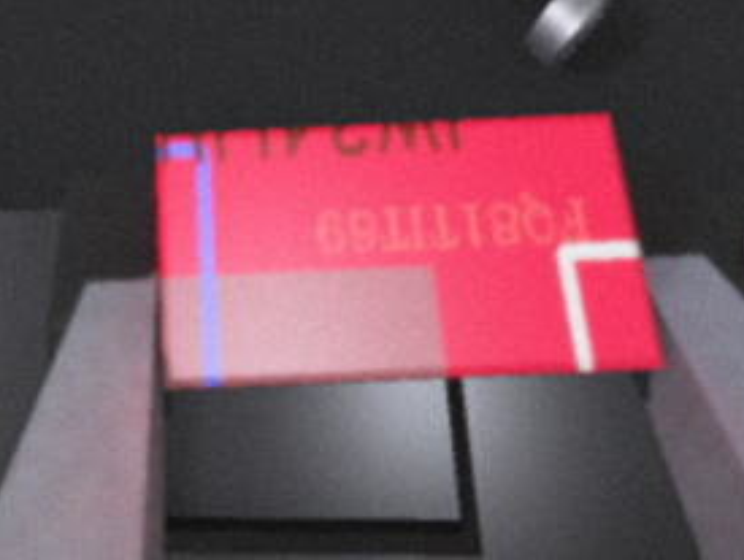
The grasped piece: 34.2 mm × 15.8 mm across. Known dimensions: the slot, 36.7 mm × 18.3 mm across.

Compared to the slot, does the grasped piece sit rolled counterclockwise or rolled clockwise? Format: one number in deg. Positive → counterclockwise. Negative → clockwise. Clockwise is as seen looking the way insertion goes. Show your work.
Across its leading end, its midline runs from (355, 191) to (375, 375)
Matched to the slot, that would run from (357, 191) to (372, 375)
So it's rolled about 2° counterclockwise
Answer: 2

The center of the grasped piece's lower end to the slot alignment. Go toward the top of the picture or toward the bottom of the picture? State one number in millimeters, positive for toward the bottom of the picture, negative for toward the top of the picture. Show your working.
Leading end at (364, 279), slot at (259, 412)
Gap along the axis ≈ 10.6 mm
Pushed straight in, it lands at (368, 286)
Its miss has a component of 126.3 px toward the top of the picture
Scale that way ≈ 12.12 px/mm
Offset = 126.3 / 12.12 = 10.4 mm
Answer: 10.4

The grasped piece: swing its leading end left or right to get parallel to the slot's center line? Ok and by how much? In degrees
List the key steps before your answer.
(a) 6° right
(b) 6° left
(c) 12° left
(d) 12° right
Leading end at (364, 279)
30 mm back along its center line: (392, 249)
If it were straight, that would be at (350, 254)
The difference has a component of 42.5 px right
At about 13.53 px/mm, that's 42.5 / 13.53 = 3.1 mm
Its back end leans asin(3.1 / 30) = 6° that way, so its leading end points left
Answer: a

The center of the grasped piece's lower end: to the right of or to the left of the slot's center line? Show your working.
Leading end at (364, 279), slot at (259, 412)
Gap along the axis ≈ 10.6 mm
Pushed straight in, it lands at (368, 286)
Its miss has a component of 116.1 px right
Scale that way ≈ 10.07 px/mm
Offset = 116.1 / 10.07 = 11.5 mm
Answer: right
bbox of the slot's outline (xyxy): [72, 299, 464, 535]
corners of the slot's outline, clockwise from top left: (79, 304), (438, 299), (464, 535), (72, 532)
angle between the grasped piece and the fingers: 45°
